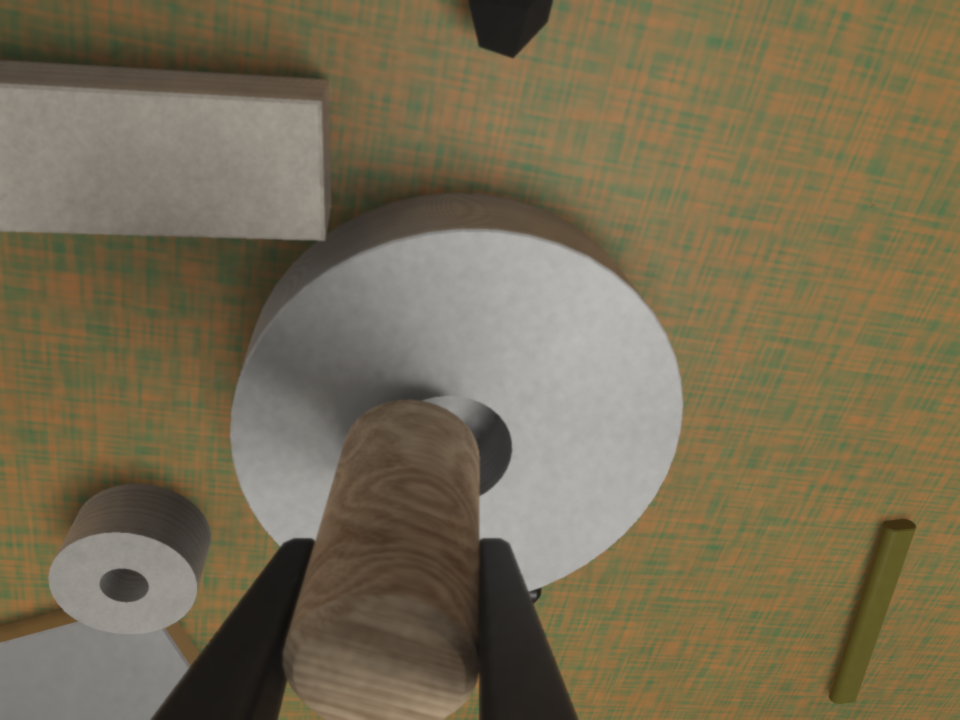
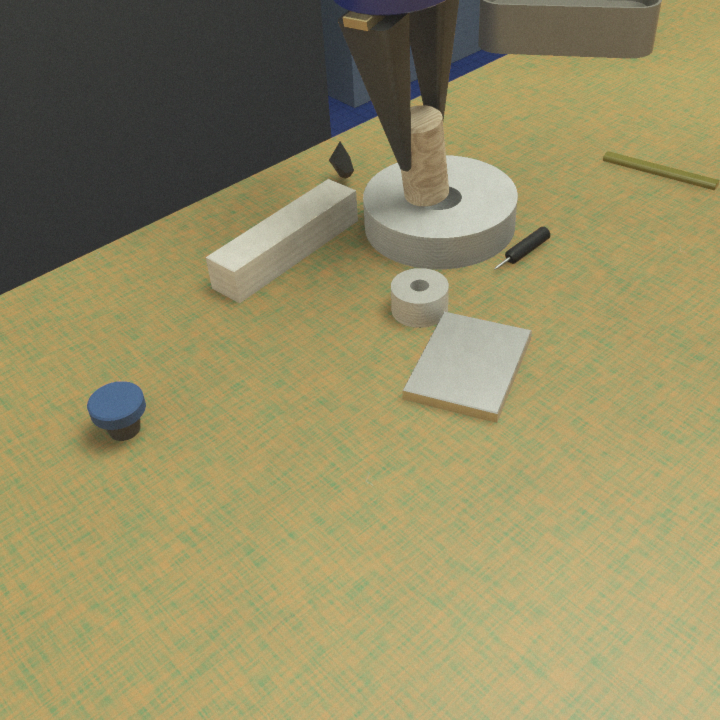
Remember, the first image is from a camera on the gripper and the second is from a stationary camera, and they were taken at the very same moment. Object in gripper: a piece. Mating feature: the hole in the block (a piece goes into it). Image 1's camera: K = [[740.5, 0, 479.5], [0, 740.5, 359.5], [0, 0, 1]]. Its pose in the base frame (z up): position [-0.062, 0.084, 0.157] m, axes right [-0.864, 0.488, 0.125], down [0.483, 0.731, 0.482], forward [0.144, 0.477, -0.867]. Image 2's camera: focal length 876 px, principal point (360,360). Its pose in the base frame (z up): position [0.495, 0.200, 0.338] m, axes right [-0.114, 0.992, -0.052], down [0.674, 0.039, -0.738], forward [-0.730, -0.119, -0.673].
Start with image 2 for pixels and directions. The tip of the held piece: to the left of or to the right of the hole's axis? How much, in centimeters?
left, 0.8 cm
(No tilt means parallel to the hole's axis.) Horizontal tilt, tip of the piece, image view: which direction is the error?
Right
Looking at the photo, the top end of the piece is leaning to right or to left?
left
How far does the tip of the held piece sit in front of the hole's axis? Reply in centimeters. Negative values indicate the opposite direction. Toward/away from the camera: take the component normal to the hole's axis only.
0.4
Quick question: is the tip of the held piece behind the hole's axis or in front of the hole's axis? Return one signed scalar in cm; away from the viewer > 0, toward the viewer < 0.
-0.4
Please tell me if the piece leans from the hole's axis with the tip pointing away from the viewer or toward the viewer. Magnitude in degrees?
away, 5°
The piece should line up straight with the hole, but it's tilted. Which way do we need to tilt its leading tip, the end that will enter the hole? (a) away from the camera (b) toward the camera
b
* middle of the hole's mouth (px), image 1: (445,453)
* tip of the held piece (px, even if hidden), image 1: (412,453)
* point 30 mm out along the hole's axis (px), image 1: (458,543)
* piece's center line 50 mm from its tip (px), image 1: (387,627)
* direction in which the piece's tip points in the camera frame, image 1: [0.00, -0.46, 0.89]
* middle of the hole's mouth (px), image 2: (438,197)
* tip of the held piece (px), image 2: (426,194)
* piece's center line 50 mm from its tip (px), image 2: (419,130)
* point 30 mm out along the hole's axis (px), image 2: (439,157)
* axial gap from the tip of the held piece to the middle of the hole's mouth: 0.5 cm
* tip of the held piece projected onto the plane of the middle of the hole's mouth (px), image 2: (426,200)
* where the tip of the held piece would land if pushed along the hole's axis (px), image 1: (411,440)
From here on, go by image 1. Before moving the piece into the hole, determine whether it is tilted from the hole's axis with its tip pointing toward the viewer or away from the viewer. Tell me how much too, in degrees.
away, 2°
